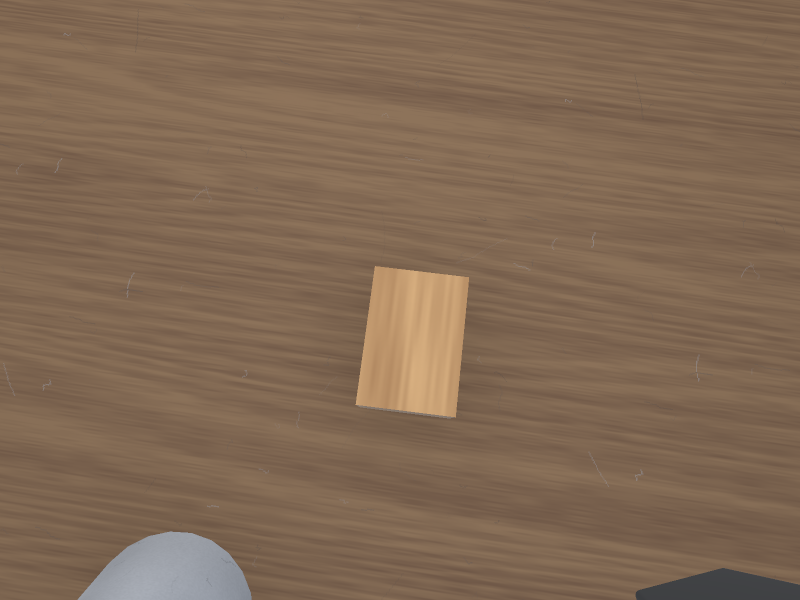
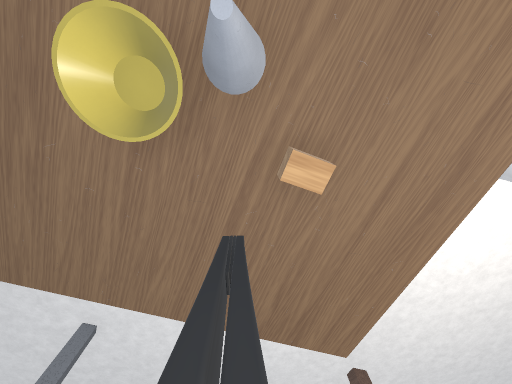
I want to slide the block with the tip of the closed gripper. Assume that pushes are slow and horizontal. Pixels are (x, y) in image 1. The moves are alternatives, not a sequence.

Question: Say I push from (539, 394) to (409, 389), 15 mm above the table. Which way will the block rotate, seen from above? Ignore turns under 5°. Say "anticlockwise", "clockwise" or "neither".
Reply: clockwise

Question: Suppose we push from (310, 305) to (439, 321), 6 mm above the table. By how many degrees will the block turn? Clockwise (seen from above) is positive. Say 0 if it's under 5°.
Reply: 58

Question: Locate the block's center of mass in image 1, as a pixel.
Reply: (413, 344)

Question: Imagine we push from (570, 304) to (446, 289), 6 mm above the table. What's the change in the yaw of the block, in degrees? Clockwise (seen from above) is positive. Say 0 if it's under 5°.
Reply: -27

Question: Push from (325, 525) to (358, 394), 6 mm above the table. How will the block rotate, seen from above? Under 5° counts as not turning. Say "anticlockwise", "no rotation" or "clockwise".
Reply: clockwise

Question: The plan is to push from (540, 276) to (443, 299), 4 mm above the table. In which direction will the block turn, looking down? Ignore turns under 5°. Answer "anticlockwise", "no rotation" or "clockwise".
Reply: anticlockwise

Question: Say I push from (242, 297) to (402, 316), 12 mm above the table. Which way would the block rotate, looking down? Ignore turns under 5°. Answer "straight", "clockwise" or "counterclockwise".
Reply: clockwise

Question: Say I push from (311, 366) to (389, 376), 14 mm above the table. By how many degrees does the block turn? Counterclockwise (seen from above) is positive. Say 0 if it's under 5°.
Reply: 31

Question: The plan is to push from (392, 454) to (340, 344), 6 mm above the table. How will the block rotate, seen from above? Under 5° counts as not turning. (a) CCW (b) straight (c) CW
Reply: c
